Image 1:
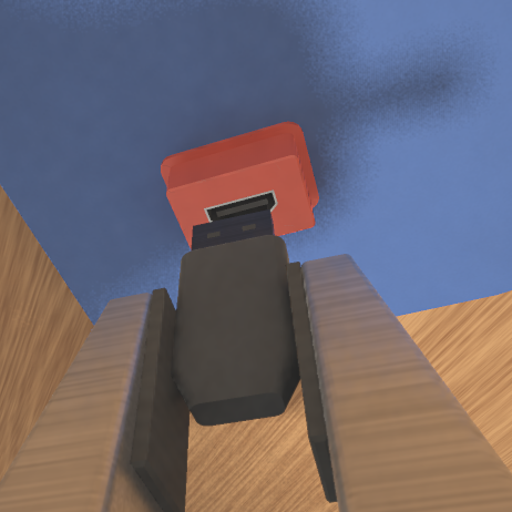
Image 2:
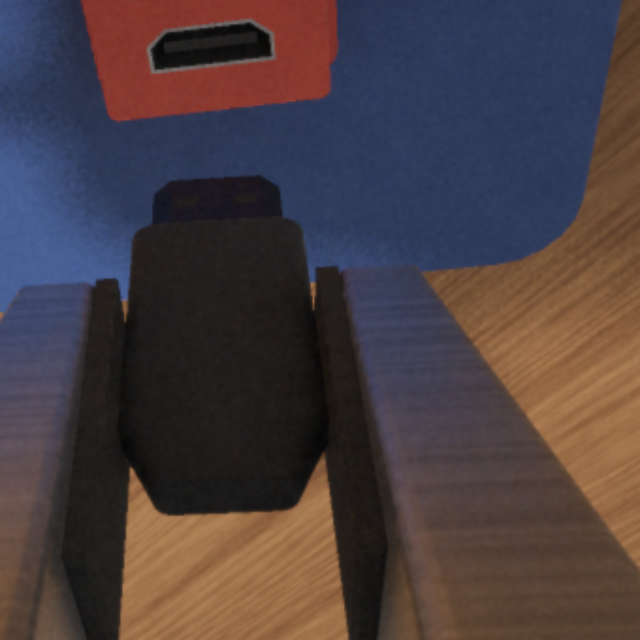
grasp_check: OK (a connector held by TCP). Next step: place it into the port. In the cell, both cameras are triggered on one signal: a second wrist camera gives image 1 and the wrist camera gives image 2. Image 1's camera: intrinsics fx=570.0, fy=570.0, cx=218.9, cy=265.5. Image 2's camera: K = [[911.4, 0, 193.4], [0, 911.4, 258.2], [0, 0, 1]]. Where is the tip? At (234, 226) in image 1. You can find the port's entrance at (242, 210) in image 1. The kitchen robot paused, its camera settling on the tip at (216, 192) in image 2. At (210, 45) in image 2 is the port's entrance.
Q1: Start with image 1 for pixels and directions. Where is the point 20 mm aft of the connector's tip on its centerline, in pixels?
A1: (235, 304)
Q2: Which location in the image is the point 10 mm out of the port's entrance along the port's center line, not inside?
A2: (243, 238)
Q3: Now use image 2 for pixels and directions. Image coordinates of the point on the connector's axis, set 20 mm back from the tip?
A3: (220, 321)
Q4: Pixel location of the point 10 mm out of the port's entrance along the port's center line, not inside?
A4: (211, 89)
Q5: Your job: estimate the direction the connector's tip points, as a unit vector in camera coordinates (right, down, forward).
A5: [0.00, -0.67, 0.74]
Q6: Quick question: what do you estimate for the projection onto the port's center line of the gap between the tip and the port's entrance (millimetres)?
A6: 18
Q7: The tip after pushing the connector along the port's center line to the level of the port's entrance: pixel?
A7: (213, 106)
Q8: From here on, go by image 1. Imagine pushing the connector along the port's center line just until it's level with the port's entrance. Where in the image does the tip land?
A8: (232, 175)
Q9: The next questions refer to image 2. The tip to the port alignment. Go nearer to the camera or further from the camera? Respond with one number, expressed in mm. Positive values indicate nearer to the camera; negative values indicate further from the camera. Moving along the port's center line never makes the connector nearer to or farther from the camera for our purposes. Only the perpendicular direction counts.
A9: 9
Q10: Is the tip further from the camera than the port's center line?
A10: yes
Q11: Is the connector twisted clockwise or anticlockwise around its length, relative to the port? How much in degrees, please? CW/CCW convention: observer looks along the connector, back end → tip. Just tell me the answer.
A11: 3° clockwise
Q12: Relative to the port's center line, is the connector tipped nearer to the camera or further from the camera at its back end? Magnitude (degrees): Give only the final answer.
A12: 0°
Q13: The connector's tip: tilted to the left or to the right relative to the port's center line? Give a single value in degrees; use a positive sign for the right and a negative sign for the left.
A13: 0
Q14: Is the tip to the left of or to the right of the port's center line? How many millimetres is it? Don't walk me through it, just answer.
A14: 0 mm
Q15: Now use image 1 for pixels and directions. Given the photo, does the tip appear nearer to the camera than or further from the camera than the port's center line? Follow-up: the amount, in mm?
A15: 8 mm nearer
